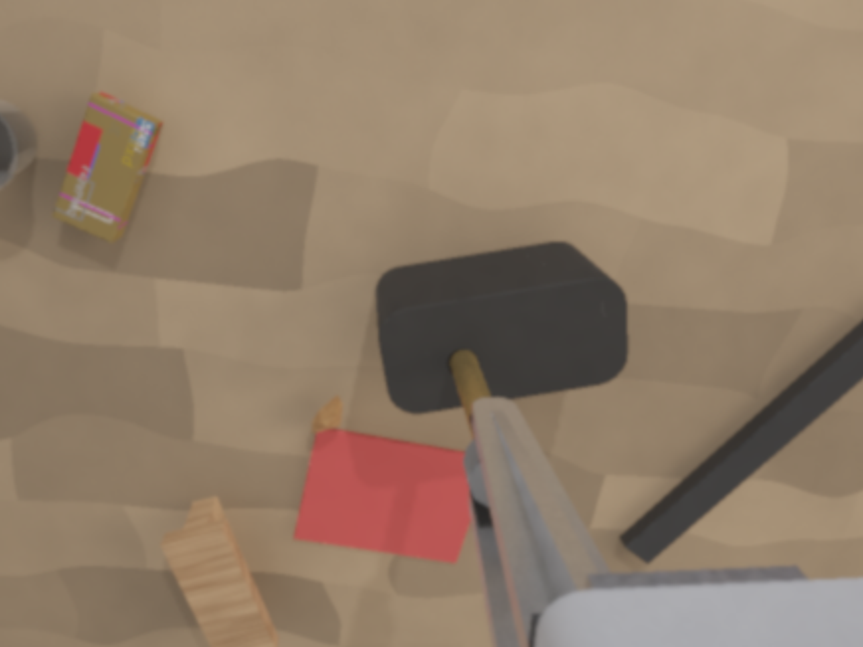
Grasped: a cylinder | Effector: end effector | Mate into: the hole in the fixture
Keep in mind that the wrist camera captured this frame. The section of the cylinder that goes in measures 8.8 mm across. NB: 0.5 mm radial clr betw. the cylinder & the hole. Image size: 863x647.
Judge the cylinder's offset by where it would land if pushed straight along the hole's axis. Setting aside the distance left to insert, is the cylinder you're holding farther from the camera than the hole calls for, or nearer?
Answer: Nearer
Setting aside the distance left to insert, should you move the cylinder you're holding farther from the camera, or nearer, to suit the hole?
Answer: Farther
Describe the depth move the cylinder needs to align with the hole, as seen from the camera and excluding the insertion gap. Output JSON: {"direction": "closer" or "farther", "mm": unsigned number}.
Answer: {"direction": "farther", "mm": 1.4}
